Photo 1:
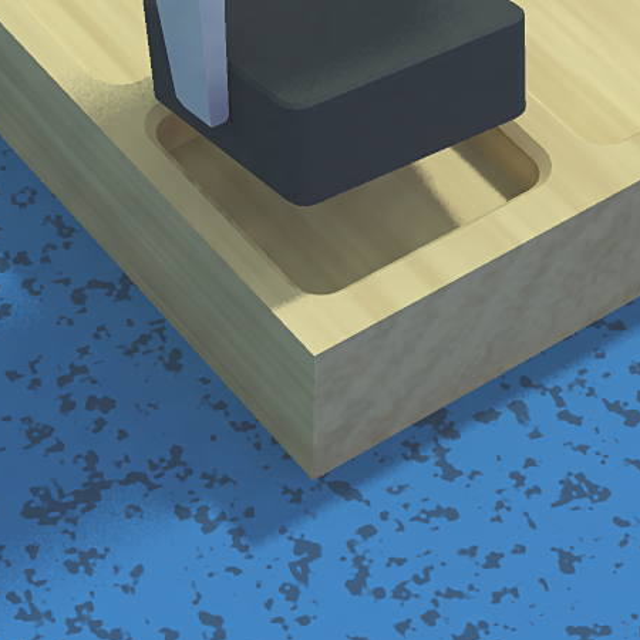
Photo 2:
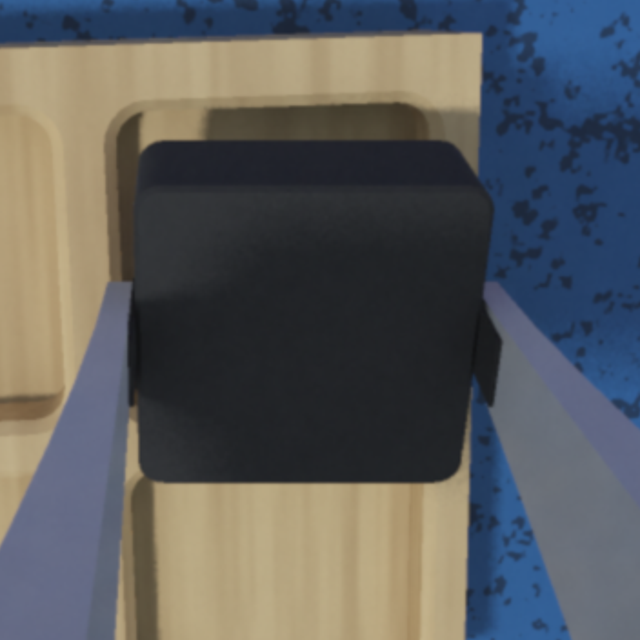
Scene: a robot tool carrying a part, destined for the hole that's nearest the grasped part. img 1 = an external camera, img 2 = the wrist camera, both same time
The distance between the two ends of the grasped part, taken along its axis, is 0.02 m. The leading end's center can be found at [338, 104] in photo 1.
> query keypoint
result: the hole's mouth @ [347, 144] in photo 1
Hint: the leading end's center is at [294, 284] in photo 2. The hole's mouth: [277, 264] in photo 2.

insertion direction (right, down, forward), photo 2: [-0.06, -0.21, 0.98]
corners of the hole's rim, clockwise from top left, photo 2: [114, 113], [434, 101], [428, 404], [127, 419]
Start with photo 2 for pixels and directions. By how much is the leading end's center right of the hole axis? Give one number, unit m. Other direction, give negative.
0.001
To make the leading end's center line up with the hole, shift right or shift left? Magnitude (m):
0.001 m left
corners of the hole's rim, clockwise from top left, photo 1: [143, 118], [377, 6], [553, 169], [313, 296]
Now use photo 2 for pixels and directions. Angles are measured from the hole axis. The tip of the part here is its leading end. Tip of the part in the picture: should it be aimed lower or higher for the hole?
lower
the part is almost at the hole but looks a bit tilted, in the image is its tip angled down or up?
its tip is angled up.
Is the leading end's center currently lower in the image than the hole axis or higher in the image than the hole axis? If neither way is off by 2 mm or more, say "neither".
neither
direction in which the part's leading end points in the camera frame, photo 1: [0.05, 0.76, 0.65]
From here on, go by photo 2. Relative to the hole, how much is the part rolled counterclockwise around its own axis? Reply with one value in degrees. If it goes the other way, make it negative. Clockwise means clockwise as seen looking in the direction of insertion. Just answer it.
-1
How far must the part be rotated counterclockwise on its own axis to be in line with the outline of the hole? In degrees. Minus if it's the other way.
1
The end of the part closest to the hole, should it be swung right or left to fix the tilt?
It should be swung left.
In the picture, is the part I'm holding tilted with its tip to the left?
No
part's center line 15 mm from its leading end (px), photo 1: [333, 29]
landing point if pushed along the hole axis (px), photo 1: [337, 143]
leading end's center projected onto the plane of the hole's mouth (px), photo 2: [285, 270]
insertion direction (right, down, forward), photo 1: [-0.03, 0.60, 0.80]
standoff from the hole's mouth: 0.010 m
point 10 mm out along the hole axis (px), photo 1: [348, 103]
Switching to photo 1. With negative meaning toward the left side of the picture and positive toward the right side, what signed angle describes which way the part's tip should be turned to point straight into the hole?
-5°
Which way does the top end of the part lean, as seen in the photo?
Left
